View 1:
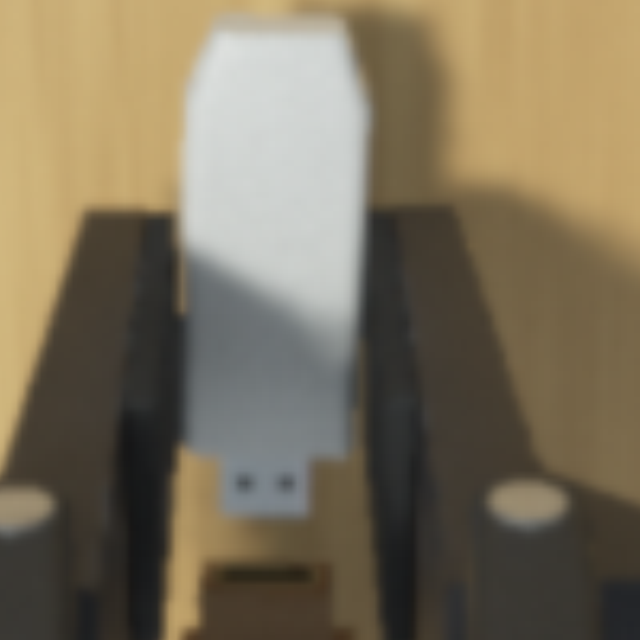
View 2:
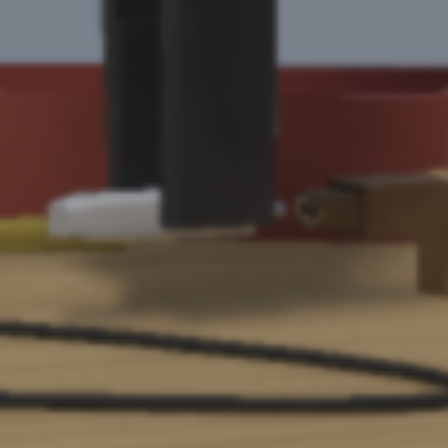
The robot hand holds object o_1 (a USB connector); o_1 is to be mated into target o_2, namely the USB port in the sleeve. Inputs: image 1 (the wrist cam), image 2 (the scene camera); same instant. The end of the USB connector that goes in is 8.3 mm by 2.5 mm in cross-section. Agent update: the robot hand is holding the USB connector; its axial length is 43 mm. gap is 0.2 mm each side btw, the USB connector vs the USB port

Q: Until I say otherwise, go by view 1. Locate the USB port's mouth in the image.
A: [266, 575]

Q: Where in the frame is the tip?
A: [264, 511]

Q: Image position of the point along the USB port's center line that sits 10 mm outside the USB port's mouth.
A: [265, 471]

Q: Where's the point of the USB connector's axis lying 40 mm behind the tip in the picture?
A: [278, 63]

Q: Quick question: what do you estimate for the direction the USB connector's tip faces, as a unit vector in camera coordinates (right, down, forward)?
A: [-0.04, 0.95, 0.32]

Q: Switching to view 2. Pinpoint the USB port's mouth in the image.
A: [308, 210]

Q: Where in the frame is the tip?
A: [276, 208]

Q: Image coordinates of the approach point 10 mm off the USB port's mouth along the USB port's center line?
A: [259, 213]

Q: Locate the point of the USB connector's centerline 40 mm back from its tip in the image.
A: [74, 219]

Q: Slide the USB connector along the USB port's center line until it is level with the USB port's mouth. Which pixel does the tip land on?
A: [308, 206]

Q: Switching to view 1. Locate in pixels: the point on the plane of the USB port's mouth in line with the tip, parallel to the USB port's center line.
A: [264, 579]

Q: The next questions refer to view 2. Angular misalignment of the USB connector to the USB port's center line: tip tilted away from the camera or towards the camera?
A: towards

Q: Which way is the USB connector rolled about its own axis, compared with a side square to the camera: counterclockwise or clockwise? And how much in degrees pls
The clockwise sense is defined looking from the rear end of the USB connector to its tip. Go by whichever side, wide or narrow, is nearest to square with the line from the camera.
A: Can't tell exactly from this view: probably between 38 degrees clockwise and 9 degrees counterclockwise. I'd look again from closer, or from another side.

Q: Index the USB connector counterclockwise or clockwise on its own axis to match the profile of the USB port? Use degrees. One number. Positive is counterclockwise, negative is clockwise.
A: -3

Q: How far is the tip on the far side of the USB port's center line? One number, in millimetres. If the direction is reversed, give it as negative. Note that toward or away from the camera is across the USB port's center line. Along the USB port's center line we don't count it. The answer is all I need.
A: -0.2

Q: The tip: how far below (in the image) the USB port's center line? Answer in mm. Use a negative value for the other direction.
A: -0.7

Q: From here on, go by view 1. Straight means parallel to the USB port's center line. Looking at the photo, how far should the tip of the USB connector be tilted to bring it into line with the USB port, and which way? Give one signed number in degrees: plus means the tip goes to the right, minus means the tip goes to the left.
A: 2°
